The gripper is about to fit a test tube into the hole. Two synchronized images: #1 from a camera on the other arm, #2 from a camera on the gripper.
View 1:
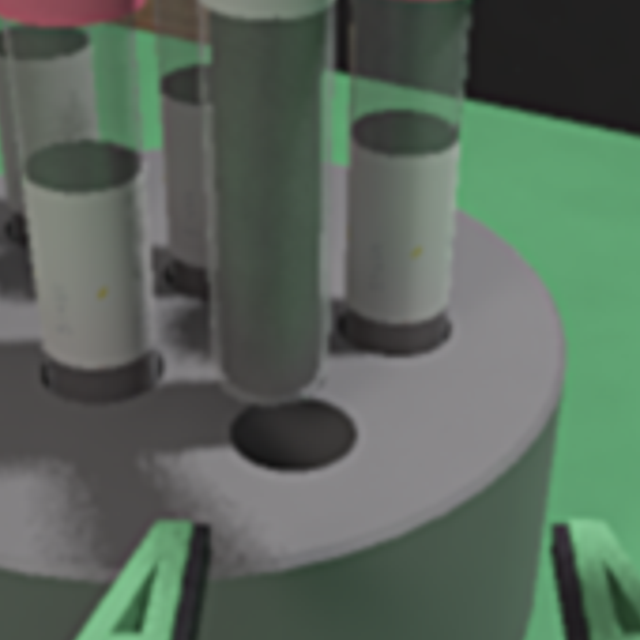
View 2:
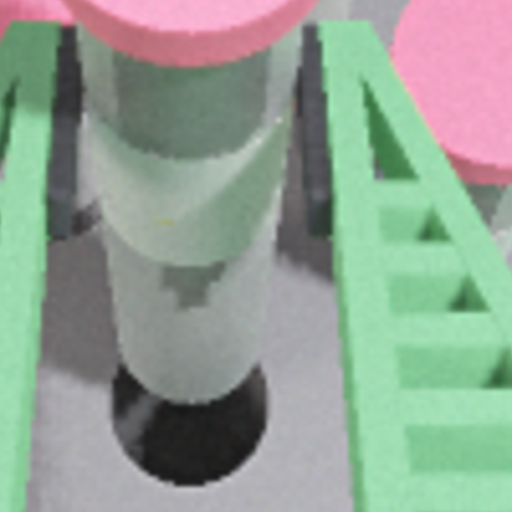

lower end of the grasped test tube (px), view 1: (271, 376)
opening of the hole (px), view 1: (293, 433)
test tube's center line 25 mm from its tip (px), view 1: (269, 230)
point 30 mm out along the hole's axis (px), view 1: (293, 258)
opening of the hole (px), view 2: (189, 403)
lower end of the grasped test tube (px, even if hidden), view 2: (190, 332)
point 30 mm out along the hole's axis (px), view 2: (189, 343)
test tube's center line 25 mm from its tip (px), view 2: (190, 274)
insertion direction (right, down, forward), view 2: [-0.02, 0.45, 0.89]
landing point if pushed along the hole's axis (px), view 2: (190, 344)
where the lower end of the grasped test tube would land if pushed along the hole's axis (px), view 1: (271, 408)

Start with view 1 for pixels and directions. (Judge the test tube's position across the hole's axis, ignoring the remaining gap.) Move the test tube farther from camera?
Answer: No

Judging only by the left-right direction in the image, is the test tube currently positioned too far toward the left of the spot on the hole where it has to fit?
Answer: Yes

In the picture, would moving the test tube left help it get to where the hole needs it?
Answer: No

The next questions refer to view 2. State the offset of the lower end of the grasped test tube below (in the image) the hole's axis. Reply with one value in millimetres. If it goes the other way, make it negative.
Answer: -7

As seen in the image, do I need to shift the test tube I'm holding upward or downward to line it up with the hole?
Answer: downward
